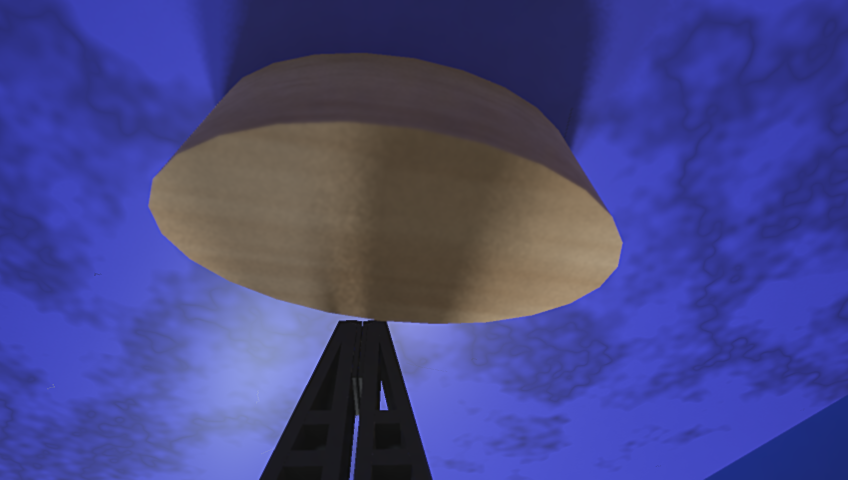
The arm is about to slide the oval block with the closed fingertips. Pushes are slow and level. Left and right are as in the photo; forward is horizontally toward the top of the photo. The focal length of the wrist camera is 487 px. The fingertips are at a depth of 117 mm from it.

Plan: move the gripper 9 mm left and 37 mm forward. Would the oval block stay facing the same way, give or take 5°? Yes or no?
No

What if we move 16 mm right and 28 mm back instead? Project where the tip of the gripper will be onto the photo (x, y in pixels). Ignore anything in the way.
[430, 408]

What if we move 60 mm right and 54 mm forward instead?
[680, 122]

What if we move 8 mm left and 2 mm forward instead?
[328, 333]

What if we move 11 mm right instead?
[408, 339]
